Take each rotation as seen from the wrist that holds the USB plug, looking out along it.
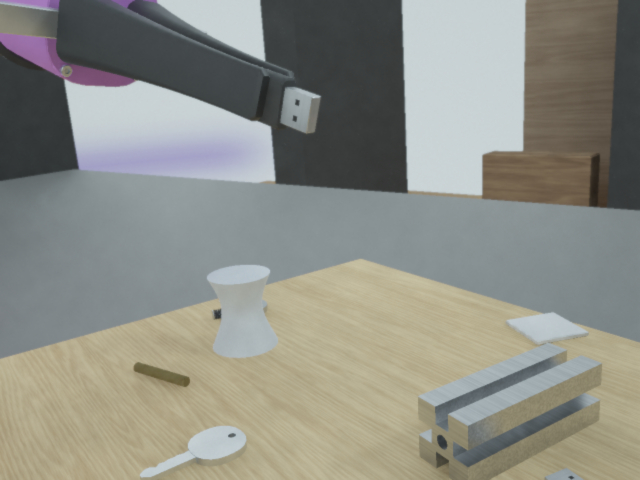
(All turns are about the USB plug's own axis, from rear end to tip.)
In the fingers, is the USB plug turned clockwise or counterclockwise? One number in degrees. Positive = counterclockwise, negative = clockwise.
-4.9
